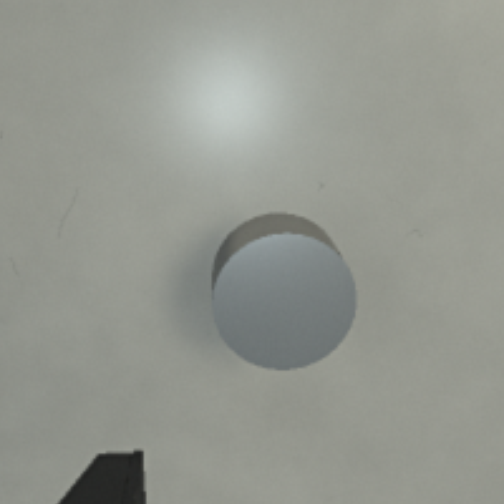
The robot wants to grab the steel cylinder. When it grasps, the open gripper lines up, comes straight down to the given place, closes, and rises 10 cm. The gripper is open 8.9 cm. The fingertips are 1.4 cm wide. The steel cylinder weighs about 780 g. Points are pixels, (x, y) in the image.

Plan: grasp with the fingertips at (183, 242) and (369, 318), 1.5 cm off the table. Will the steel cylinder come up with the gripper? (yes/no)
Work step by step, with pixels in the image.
Way in: clear.
The fingers overlap it by 2.1 cm from their tips.
Width at the pads: 5.9 cm
Once gripped, the pads press on it head-on.
Weight: about 780 g
Center of mass: (280, 289), 0.3 cm horizontally from the middle of where it's gripped
The pads can hold that.
Answer: yes
